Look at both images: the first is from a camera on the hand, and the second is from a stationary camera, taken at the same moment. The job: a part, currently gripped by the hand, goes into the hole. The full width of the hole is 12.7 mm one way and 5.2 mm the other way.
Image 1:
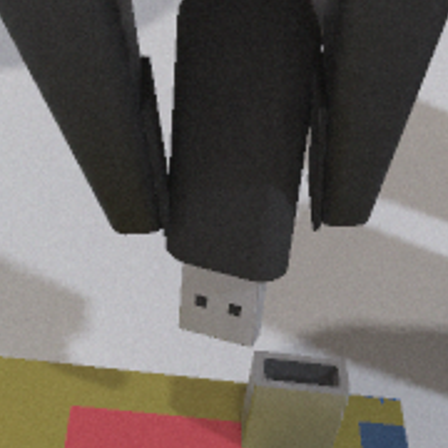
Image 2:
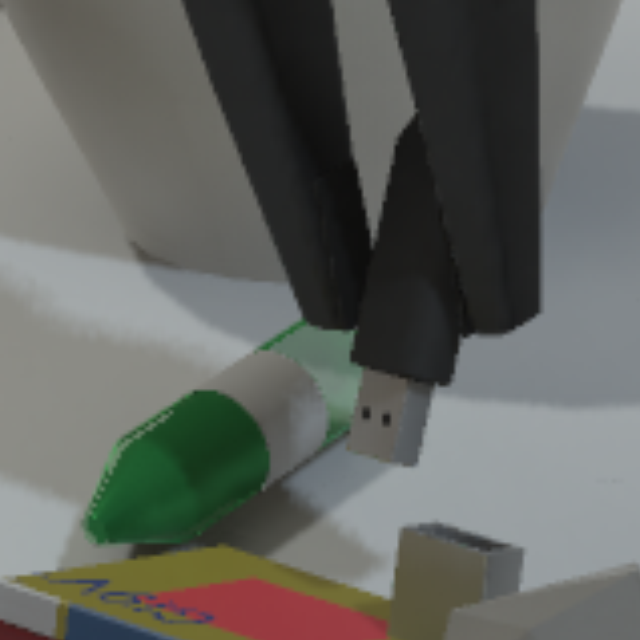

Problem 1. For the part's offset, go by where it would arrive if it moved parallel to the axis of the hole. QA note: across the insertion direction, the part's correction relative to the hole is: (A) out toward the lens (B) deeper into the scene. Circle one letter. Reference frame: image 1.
B
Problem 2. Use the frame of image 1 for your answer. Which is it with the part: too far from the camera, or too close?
Too close to the camera, 3.8 mm.
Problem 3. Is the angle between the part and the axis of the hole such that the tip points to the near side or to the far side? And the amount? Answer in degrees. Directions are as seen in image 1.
10° to the near side
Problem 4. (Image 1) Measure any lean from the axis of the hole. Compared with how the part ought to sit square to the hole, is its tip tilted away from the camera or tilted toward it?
Toward it
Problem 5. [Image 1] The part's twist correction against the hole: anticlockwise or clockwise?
The twist correction is anticlockwise.
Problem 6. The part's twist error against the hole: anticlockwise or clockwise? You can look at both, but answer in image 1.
The twist error is clockwise.
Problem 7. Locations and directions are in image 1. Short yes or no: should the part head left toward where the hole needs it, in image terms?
No
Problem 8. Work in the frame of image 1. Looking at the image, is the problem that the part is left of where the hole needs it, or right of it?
It's left of it.
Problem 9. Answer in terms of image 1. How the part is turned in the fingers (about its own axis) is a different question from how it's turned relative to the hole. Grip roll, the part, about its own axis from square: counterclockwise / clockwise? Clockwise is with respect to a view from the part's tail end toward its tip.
clockwise
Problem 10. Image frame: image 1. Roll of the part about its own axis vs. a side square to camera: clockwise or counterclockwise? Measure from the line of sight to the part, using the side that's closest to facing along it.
clockwise
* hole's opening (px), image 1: [301, 372]
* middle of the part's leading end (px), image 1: [219, 332]
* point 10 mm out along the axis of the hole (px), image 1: [314, 326]
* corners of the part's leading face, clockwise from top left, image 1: [187, 315], [260, 335], [251, 348], [177, 328]
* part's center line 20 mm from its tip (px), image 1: [231, 207]
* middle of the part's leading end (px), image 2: [381, 459]
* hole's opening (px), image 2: [462, 538]
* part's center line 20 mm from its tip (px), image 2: [411, 318]
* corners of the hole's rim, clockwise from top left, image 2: [415, 529], [438, 525], [510, 547], [486, 551]
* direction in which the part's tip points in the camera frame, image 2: [-0.23, 0.97, 0.12]
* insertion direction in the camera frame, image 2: [-0.15, 0.95, 0.29]
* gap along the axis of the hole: 0.78 cm
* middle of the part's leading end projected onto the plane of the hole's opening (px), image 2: [374, 513]
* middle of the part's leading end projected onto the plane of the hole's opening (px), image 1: [213, 368]
